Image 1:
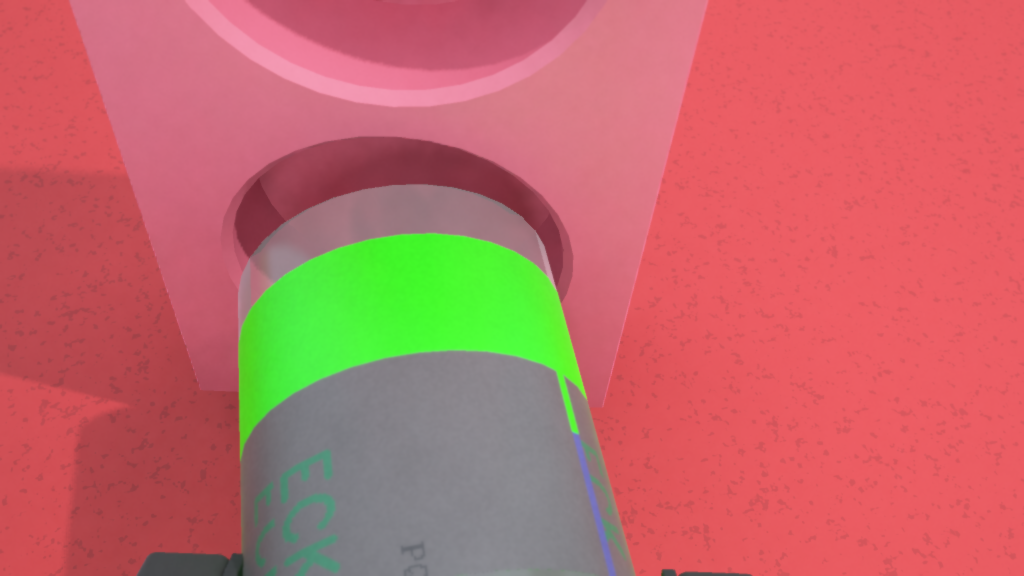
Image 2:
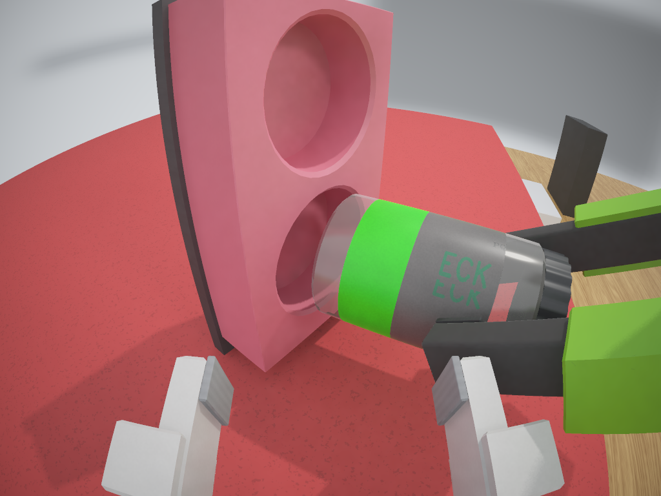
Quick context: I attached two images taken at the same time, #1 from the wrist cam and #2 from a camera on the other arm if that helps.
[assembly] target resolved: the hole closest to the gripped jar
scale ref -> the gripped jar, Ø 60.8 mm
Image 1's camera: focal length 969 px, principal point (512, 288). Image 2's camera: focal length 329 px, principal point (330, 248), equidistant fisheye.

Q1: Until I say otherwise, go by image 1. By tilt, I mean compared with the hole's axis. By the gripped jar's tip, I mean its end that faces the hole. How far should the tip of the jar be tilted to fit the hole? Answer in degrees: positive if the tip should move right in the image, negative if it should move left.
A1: +11°

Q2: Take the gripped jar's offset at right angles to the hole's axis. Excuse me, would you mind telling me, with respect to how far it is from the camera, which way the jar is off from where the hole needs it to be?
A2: Too near the camera

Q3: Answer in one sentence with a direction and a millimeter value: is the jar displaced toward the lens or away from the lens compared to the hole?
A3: It is displaced 3.7 mm toward the lens.

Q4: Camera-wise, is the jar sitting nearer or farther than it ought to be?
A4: nearer
